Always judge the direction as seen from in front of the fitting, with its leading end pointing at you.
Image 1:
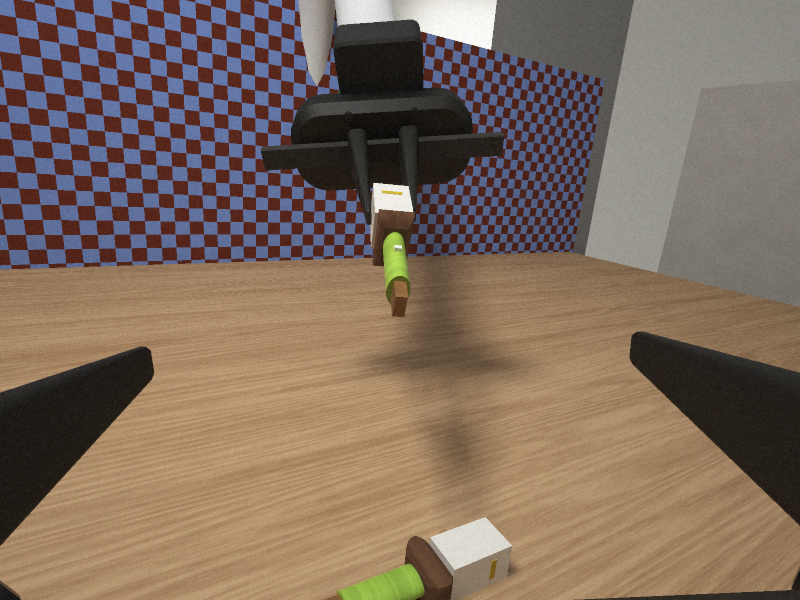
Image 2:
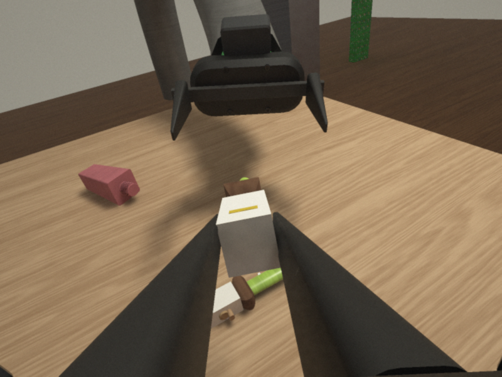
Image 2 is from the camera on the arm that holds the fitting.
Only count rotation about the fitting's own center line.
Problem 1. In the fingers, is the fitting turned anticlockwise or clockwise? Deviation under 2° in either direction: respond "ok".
Clockwise
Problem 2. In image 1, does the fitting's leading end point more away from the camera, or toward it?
Toward
